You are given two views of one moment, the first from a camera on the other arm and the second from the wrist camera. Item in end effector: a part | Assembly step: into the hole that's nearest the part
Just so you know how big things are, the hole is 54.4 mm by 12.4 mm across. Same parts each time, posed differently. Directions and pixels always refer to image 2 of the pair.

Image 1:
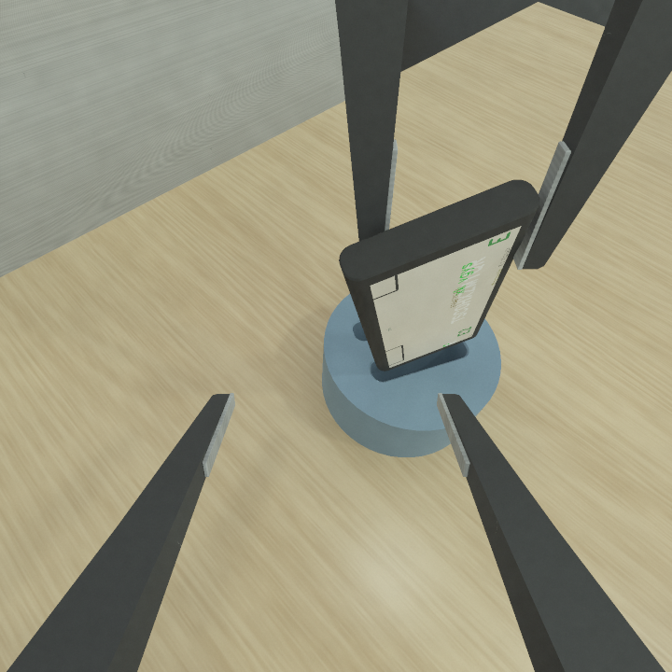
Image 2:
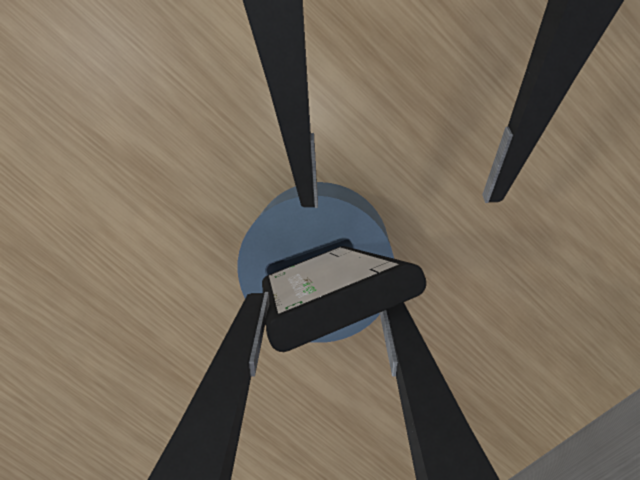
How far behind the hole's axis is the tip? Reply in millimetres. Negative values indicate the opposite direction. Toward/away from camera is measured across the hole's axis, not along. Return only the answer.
0.2
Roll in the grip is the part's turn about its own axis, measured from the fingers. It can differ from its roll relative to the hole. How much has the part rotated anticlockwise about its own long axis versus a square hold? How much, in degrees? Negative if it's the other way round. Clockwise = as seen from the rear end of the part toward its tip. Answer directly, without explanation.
20.8
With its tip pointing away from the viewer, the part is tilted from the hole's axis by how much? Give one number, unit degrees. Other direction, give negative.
18.4
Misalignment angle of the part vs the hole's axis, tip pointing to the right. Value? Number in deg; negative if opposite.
-8.1
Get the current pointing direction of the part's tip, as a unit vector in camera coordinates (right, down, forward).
[-0.16, -0.03, 0.99]

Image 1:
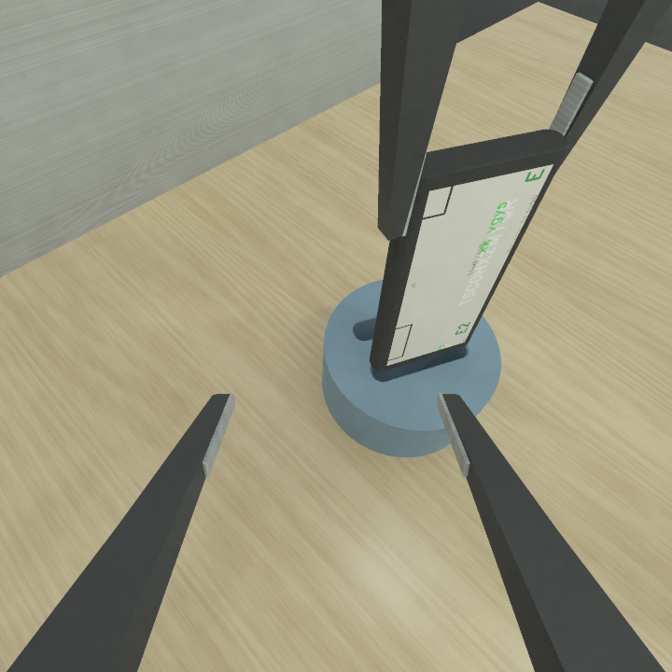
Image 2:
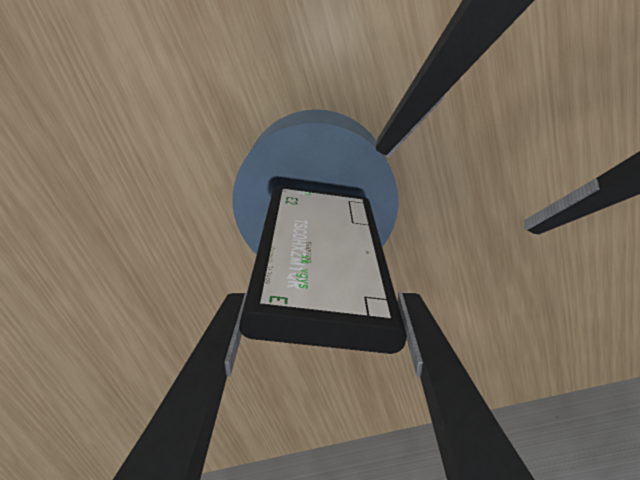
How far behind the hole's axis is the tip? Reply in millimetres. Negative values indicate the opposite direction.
0.3
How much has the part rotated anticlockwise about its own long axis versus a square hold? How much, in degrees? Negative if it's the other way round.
-8.6
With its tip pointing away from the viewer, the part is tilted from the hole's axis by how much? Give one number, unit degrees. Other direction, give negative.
-1.8
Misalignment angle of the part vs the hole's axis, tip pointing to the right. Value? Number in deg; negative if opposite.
-0.8
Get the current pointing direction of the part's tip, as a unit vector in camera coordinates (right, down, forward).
[-0.01, -0.46, 0.89]
